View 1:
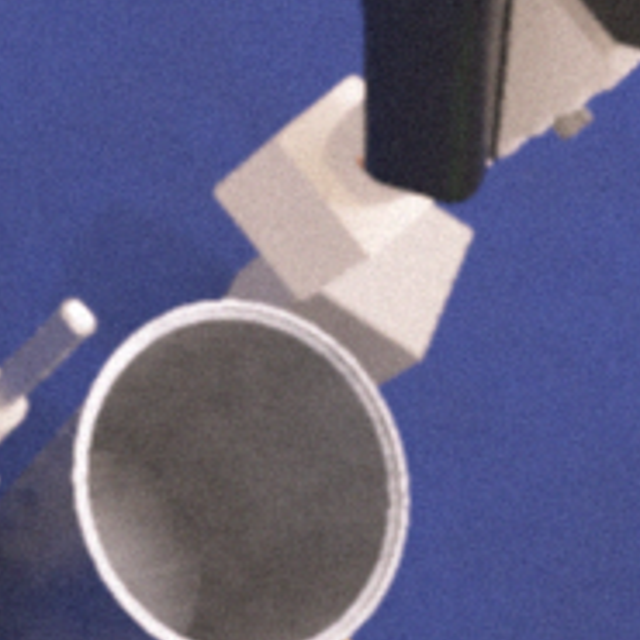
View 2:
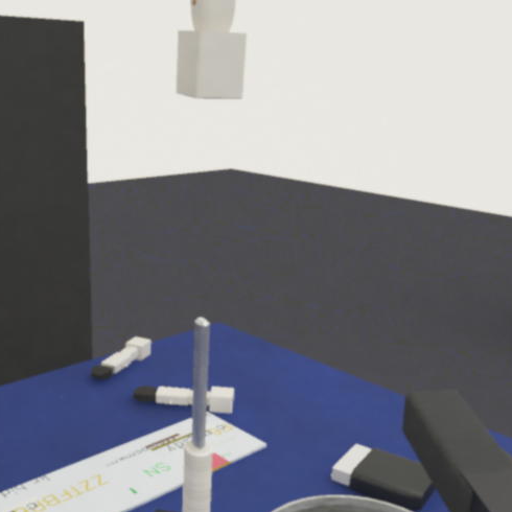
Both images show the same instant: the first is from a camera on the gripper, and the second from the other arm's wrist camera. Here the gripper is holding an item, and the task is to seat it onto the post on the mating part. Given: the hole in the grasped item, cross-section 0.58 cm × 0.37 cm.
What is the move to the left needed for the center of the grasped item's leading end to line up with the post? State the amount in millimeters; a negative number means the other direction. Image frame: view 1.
3.5
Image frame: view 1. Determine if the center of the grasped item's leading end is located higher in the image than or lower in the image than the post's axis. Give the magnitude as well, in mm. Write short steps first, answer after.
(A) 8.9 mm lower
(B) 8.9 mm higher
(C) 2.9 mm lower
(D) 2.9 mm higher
Leading end at (294, 214), post at (80, 314)
Gap along the axis ≈ 61.2 mm
Pushed straight on, it lands at (100, 382)
Its miss has a component of 64.6 px toward the bottom of the picture
Scale that way ≈ 7.29 px/mm
Offset = 64.6 / 7.29 = 8.9 mm
Answer: A
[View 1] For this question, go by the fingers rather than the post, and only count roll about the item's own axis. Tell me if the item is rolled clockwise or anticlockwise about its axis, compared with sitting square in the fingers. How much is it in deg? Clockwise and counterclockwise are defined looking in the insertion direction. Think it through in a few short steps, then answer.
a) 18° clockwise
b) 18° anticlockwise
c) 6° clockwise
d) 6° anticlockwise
Across its leading end, its midline runs from (250, 159) to (338, 269)
Square in the fingers, that would run from (238, 173) to (349, 254)
So it's rolled about 18° clockwise
Answer: a
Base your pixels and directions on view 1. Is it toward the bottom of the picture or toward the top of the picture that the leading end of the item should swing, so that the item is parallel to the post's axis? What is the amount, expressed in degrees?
Down, 2°
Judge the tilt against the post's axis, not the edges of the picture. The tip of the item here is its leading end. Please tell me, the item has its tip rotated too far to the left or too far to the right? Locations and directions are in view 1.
Too far to the left.
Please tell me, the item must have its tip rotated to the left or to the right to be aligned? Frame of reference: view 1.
To the right.
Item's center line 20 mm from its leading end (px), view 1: (391, 142)
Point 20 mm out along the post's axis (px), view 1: (131, 264)
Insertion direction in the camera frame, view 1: [-0.44, 0.48, 0.76]
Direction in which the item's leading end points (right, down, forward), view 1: [-0.47, 0.45, 0.76]
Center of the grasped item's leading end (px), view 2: (208, 96)
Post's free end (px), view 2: (202, 319)
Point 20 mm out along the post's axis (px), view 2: (204, 251)
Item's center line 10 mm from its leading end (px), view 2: (210, 52)
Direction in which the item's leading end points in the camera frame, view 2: [-0.04, 0.93, 0.37]
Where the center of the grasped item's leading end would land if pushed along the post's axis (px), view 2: (201, 331)
